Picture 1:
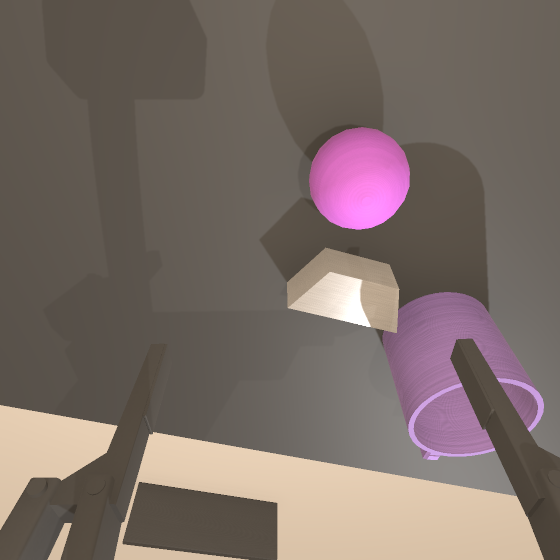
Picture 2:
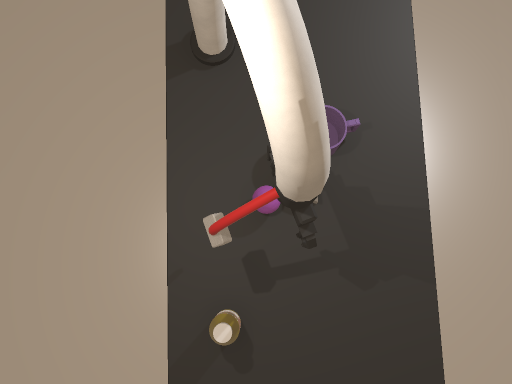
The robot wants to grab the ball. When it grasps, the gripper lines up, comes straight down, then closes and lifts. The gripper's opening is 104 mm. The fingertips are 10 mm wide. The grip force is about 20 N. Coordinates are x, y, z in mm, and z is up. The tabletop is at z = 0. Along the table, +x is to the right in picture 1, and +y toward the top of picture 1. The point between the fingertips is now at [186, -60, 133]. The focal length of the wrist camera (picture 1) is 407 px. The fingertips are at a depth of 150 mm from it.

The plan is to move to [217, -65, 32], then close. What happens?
It slips out as the fingers close.

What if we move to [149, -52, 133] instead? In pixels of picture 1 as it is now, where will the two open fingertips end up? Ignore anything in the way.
[62, 339] and [353, 334]

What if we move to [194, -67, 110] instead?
[202, 327] and [448, 323]

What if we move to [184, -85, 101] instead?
[189, 341] and [412, 337]

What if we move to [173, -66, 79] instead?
[168, 280] and [384, 276]
